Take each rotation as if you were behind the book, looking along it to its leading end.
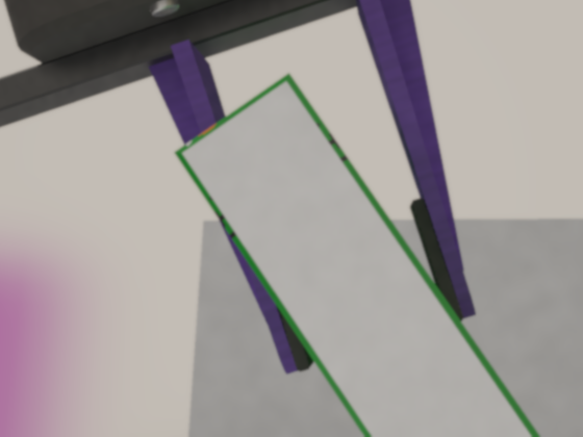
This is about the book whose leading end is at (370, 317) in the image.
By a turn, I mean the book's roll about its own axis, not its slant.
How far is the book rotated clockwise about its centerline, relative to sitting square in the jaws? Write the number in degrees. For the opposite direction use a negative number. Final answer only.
16

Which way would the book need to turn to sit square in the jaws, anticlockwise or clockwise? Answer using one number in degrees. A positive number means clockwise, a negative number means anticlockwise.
-16
